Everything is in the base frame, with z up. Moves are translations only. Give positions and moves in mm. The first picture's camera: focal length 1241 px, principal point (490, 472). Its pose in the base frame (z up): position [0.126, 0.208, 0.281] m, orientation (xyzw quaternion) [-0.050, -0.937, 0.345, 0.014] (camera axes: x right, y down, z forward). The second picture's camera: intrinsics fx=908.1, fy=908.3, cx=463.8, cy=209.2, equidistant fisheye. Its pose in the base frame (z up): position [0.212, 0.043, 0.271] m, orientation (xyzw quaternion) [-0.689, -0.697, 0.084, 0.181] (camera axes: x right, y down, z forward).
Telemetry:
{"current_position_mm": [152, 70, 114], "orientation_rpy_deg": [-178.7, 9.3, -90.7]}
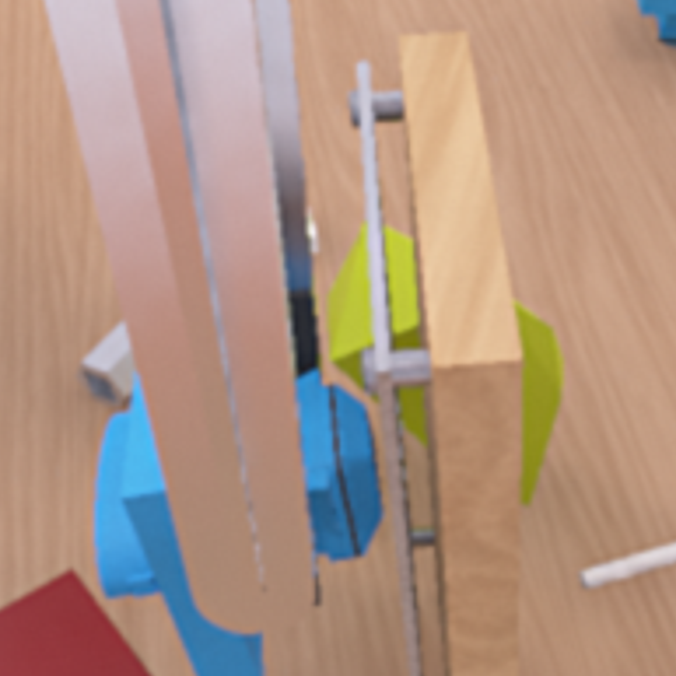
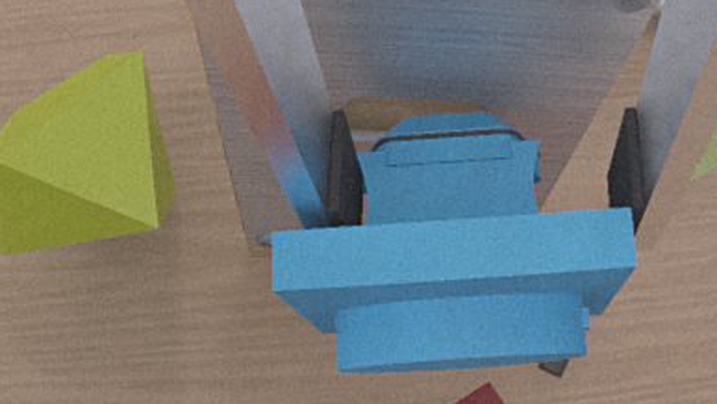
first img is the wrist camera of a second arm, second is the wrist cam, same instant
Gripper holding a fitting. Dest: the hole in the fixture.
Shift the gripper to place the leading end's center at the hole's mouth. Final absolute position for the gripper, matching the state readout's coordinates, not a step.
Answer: [149, 64, 109]
